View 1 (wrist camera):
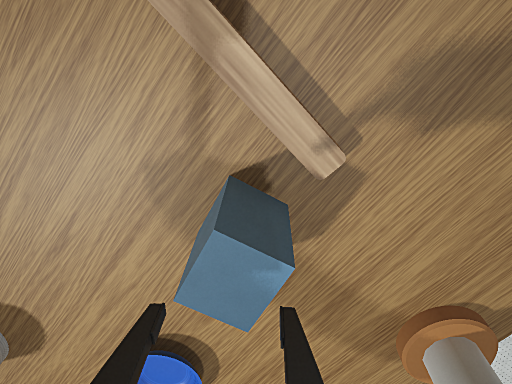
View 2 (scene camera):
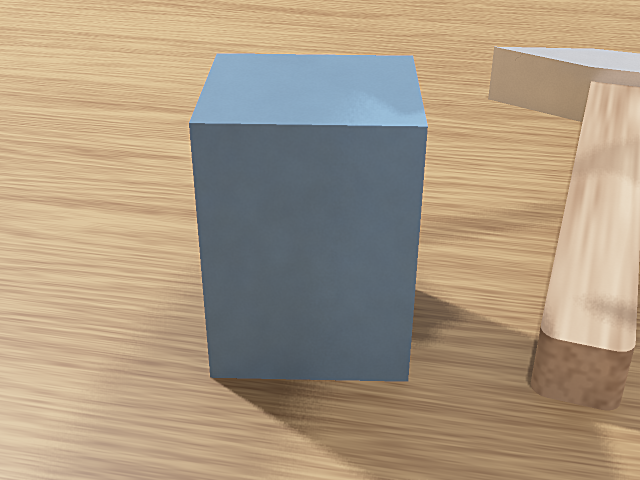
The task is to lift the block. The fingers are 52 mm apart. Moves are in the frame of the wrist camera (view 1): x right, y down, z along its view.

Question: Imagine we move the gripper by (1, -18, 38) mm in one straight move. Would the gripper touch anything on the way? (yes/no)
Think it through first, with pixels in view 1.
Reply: Path of the gripper's tip: (222, 309) to (231, 255)
Height above the table: 139 mm to 97 mm
Nothing is in the way.
Answer: no
